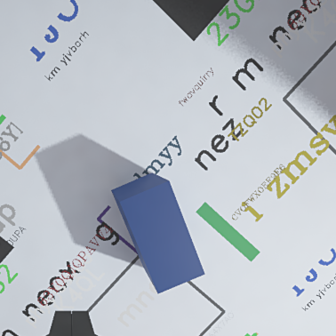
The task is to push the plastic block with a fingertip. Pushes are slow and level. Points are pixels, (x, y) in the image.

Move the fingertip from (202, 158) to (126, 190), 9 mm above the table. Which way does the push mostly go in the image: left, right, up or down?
left

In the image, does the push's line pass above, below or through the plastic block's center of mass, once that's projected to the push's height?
Above it

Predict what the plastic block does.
It slides, and turns counterclockwise by about 45° (seen from above).
